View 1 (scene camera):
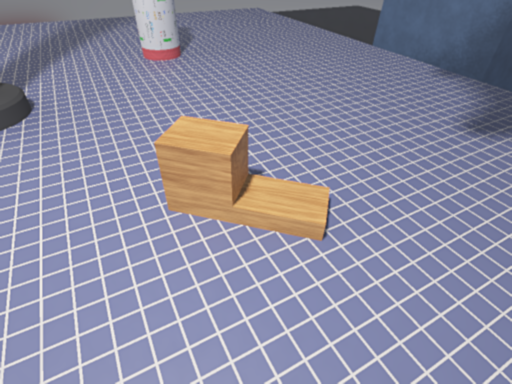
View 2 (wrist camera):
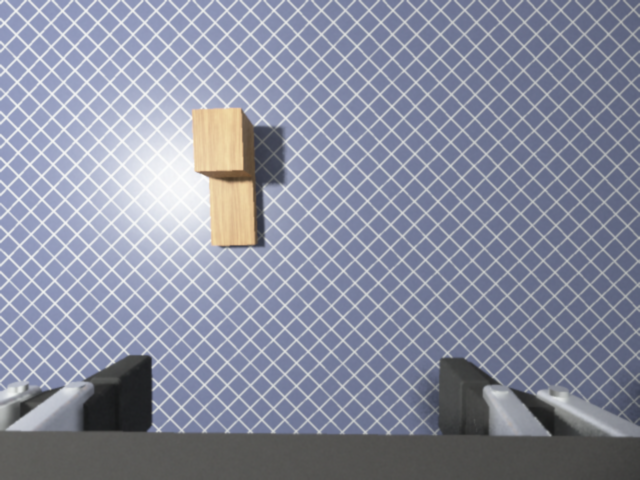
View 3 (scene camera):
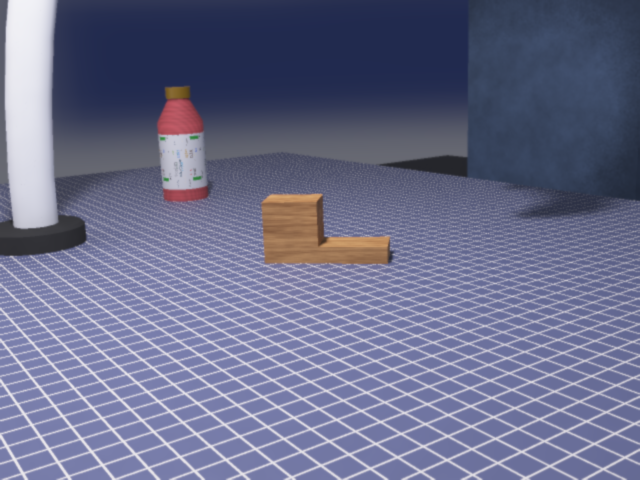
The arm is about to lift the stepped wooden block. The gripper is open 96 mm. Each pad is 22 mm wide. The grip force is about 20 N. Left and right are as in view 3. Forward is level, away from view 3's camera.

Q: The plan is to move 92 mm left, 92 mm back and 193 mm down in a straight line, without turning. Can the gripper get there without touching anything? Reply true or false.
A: true
